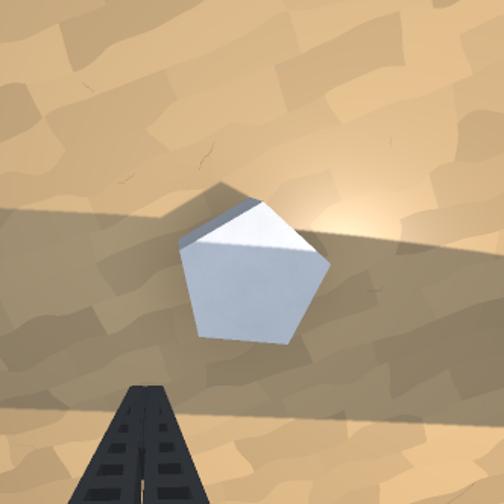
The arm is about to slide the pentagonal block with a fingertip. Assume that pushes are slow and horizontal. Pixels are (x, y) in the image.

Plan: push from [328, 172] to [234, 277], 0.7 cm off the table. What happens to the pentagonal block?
It slides along with almost no turn.
